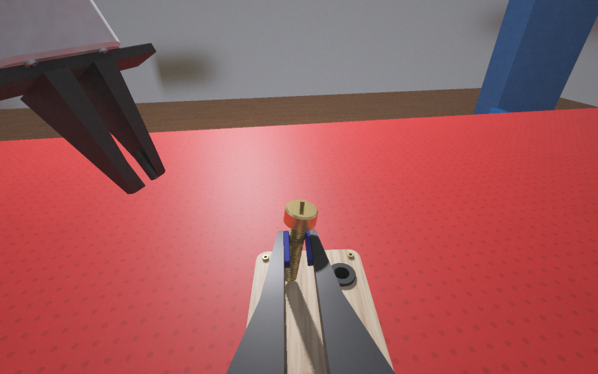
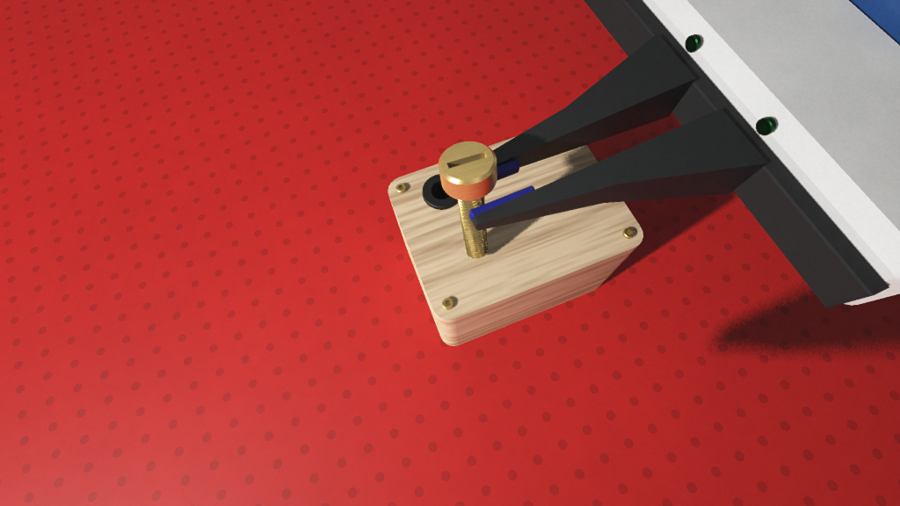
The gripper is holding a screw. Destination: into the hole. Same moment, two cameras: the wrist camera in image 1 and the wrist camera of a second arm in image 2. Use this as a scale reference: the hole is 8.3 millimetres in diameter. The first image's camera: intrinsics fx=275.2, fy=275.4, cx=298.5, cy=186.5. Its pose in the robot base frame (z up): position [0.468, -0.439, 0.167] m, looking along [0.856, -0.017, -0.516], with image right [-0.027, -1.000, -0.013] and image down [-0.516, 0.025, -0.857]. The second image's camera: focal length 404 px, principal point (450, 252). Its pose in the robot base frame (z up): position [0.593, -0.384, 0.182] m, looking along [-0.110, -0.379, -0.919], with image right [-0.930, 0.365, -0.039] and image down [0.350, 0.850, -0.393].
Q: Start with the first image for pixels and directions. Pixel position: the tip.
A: (289, 276)

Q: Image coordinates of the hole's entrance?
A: (341, 272)

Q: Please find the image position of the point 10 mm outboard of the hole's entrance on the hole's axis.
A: (342, 259)

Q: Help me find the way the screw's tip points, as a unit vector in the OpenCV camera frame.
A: [-0.15, 0.86, 0.49]

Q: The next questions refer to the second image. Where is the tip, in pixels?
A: (476, 250)

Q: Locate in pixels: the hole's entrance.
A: (441, 189)

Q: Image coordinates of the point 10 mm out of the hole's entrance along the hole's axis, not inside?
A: (440, 174)

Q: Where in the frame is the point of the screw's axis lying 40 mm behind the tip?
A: (468, 171)

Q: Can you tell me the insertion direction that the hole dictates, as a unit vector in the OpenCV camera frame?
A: [0.04, 0.39, 0.92]

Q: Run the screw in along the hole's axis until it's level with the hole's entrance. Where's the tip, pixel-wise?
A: (476, 250)

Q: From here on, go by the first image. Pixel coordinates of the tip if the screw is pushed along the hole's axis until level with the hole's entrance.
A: (289, 277)

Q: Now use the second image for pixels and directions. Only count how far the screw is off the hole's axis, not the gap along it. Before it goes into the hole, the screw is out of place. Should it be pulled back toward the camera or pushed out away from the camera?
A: Pushed out

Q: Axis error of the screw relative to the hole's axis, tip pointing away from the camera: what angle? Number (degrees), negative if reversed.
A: -8

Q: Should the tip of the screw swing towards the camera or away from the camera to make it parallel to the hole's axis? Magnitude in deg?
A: away, 8°

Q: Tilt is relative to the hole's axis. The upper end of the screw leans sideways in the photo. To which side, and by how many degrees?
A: Left, 4°

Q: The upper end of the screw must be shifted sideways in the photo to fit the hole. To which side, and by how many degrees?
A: Right, 4°

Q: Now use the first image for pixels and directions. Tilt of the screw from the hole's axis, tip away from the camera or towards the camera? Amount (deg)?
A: towards, 2°

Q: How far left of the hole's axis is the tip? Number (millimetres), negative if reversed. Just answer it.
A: 28

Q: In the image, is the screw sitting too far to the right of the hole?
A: No
